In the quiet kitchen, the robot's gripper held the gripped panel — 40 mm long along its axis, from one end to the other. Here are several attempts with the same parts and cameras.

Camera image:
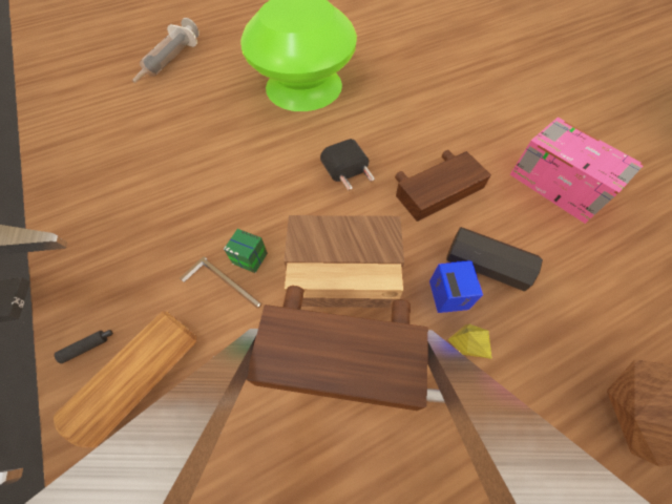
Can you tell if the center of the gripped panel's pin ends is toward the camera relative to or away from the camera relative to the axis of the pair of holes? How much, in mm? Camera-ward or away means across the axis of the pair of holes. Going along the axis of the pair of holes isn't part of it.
19.7 mm toward
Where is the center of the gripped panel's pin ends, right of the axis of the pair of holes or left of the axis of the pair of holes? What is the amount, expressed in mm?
2.0 mm right
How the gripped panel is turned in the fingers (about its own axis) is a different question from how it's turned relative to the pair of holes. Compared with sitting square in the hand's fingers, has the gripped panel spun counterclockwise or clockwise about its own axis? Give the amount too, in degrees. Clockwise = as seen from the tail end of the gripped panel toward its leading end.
0°
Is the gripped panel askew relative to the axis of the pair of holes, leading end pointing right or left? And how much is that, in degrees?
7° right
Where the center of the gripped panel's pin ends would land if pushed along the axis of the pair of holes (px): (348, 276)
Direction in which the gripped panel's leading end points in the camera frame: [0.14, -0.87, 0.48]

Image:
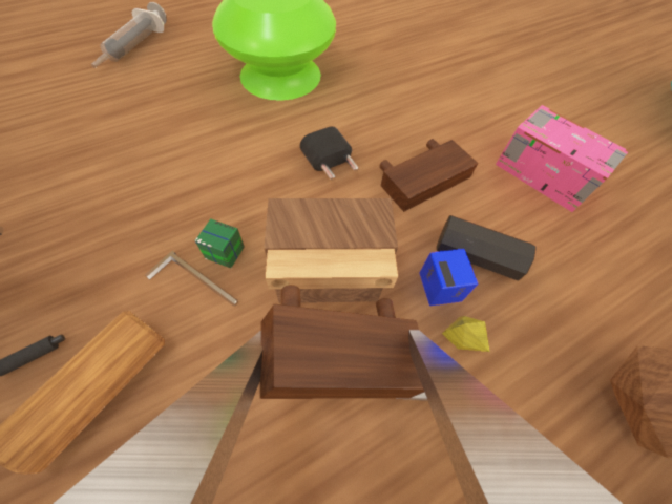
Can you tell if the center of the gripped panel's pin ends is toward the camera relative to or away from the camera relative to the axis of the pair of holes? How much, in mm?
0.5 mm away
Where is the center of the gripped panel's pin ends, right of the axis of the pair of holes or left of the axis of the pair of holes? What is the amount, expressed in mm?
3.3 mm right
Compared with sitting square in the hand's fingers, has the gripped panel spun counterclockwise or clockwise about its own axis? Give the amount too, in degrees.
27° clockwise
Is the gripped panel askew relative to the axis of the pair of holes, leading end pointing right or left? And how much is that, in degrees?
4° left
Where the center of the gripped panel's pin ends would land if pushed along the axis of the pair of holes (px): (339, 283)
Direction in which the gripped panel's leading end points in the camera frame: [-0.11, -0.82, 0.56]

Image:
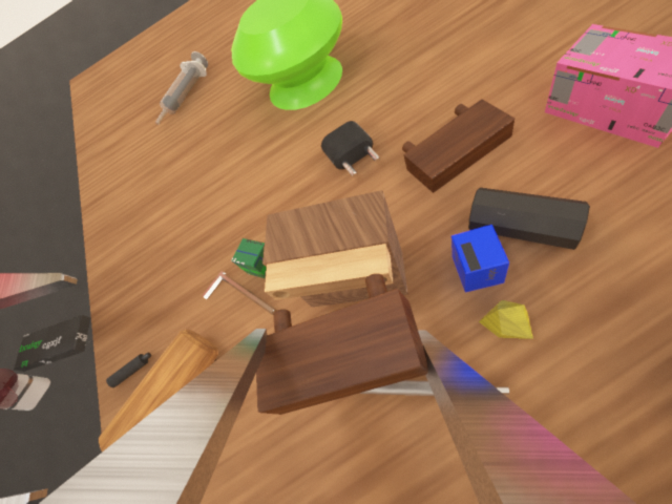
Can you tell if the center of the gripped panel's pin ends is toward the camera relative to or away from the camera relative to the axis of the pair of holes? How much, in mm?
2.5 mm toward
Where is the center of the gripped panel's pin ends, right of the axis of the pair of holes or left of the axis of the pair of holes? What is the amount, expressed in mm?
0.9 mm left
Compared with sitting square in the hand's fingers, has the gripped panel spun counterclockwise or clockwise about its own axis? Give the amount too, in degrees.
26° counterclockwise
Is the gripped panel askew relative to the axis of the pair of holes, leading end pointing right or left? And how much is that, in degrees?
8° left
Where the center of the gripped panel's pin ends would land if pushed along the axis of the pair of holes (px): (325, 285)
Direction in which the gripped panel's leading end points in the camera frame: [-0.17, -0.83, 0.54]

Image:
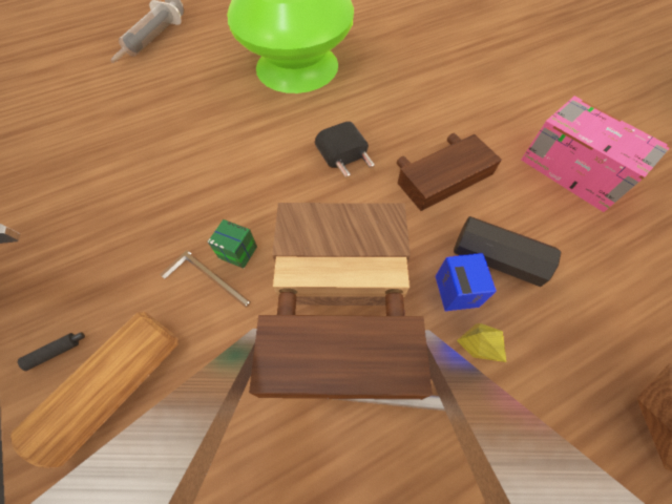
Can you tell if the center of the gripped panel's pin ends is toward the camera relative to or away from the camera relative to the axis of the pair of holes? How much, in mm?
0.1 mm away
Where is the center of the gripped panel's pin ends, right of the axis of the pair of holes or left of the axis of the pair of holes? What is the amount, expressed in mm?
0.1 mm left
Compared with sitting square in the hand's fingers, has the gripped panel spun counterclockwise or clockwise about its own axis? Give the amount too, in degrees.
0°
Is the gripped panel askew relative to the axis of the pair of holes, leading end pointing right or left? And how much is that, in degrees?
0°
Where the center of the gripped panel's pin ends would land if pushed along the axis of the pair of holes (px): (340, 292)
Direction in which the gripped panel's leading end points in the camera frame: [0.01, -0.88, 0.48]

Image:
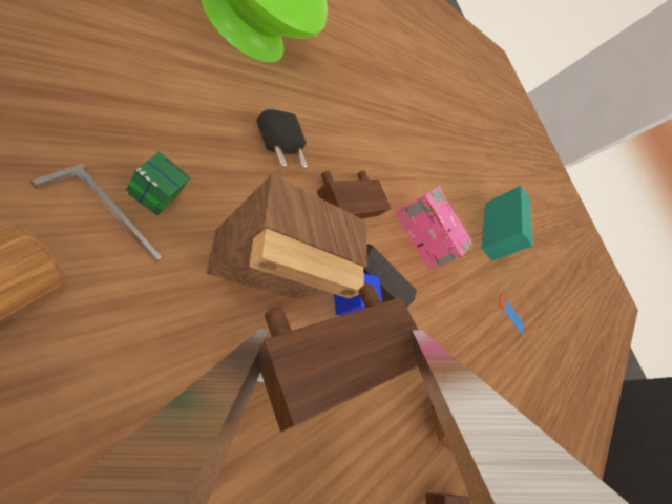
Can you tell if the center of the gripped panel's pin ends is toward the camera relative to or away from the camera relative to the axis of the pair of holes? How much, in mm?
8.2 mm toward
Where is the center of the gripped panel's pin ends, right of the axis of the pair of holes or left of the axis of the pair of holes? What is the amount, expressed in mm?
5.5 mm right
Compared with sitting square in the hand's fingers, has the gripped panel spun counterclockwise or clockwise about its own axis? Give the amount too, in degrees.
26° clockwise
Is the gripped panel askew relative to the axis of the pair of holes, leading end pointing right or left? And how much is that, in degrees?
25° left
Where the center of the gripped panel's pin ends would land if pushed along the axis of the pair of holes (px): (323, 273)
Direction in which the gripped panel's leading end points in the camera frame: [-0.40, -0.83, 0.38]

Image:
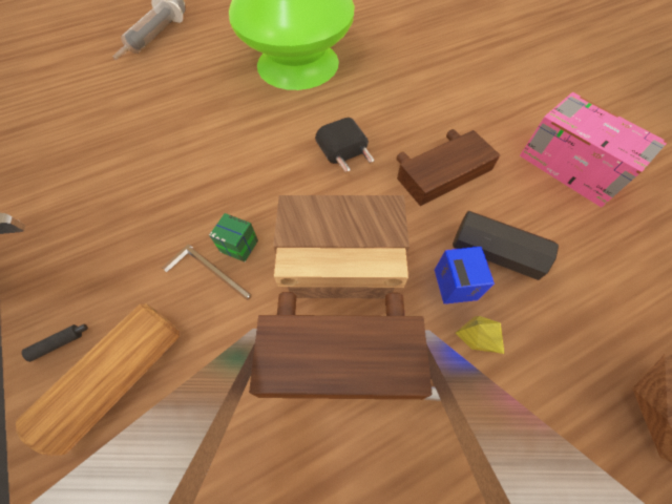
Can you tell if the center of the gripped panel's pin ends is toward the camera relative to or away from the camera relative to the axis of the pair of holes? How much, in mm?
0.0 mm
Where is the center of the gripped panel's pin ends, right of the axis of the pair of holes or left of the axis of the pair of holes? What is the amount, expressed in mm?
0.0 mm
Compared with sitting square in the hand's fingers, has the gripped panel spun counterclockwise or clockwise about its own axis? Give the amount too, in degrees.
0°
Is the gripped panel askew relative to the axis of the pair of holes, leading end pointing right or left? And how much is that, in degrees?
0°
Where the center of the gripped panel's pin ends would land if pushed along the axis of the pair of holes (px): (340, 282)
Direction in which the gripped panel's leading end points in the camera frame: [0.01, -0.88, 0.48]

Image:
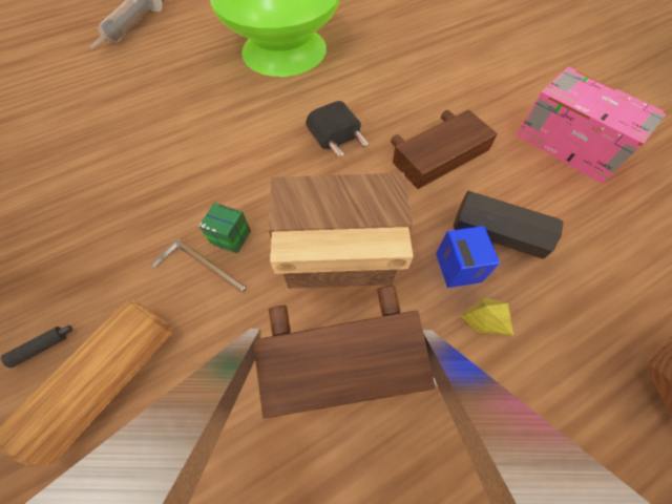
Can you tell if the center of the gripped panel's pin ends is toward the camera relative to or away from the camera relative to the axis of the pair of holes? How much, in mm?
6.7 mm away
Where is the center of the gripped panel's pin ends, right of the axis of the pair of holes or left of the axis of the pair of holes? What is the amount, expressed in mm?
4.7 mm left
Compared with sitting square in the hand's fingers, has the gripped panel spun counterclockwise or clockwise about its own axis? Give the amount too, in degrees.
3° counterclockwise
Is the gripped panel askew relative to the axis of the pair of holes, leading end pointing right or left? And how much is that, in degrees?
8° left
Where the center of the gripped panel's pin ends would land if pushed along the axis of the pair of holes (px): (330, 272)
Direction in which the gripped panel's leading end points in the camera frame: [-0.17, -0.97, 0.19]

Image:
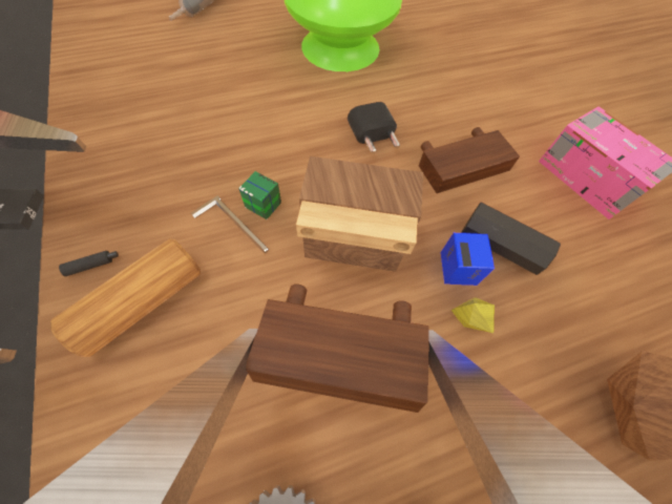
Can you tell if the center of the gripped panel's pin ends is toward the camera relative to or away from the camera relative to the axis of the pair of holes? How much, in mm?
2.4 mm toward
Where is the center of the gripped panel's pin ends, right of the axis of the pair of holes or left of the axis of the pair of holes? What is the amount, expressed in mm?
1.7 mm right
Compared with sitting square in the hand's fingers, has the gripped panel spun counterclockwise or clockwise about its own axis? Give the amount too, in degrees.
1° clockwise
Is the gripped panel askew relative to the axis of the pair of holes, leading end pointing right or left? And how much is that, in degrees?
1° right
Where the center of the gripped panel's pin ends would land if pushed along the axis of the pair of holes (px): (358, 237)
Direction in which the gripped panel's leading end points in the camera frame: [0.17, -0.79, 0.59]
